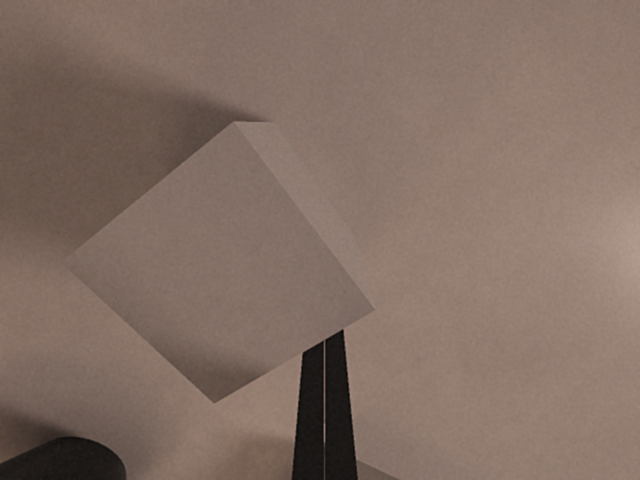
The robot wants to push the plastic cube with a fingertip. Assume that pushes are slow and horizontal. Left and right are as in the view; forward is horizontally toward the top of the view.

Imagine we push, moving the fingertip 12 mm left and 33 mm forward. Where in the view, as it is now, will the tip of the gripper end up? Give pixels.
(295, 269)

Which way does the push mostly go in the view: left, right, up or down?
up

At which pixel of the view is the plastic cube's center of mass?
(247, 246)

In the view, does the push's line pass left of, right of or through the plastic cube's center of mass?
Right of it

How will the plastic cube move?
It slides, and turns counterclockwise by about 10° (seen from above).
